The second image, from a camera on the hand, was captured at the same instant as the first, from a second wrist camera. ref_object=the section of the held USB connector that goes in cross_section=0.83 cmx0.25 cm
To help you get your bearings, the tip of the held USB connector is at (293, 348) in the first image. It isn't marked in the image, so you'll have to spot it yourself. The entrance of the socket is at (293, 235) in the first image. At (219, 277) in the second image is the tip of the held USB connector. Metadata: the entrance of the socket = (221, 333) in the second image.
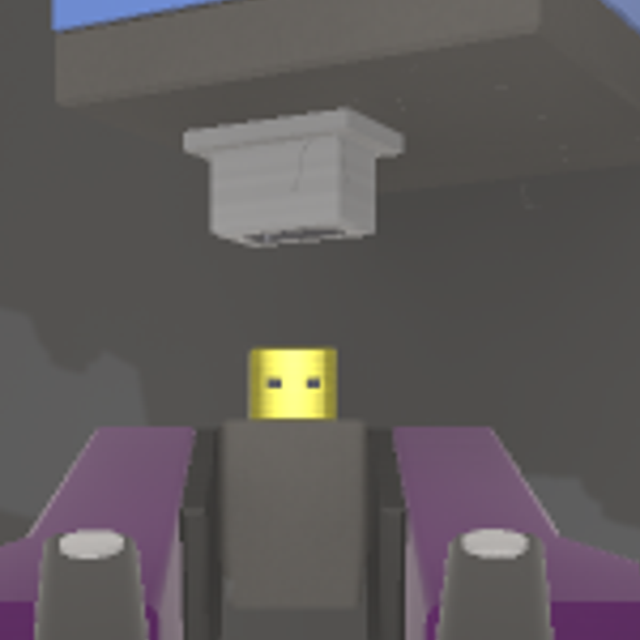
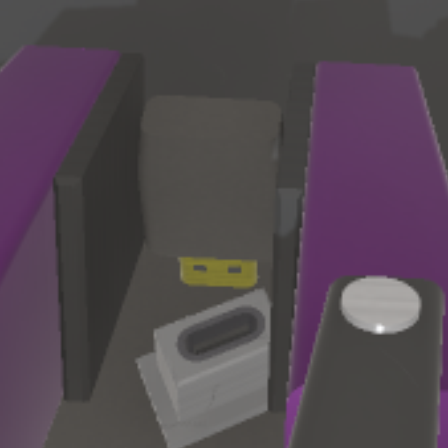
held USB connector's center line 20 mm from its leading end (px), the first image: (293, 557)
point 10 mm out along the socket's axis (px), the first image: (294, 339)
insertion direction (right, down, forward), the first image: [0.00, -1.00, 0.00]
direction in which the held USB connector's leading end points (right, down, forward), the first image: [0.00, -1.00, 0.00]
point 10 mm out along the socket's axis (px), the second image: (219, 281)
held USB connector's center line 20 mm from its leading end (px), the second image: (213, 152)
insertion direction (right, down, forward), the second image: [-0.05, 0.77, 0.64]
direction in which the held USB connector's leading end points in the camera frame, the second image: [-0.05, 0.77, 0.64]
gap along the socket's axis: 11 mm
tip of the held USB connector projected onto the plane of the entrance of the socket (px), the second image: (222, 334)
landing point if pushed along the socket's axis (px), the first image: (293, 234)
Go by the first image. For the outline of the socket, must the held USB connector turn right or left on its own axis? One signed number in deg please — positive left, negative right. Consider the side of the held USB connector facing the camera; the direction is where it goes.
+28
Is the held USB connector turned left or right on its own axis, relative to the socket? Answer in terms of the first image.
right
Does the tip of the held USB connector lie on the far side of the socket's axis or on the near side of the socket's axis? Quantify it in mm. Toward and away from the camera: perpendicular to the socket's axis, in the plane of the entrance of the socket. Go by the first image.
0 mm
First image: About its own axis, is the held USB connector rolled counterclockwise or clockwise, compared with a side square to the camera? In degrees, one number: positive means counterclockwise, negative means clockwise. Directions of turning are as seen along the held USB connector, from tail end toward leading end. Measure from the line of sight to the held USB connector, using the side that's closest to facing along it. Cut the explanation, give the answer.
0
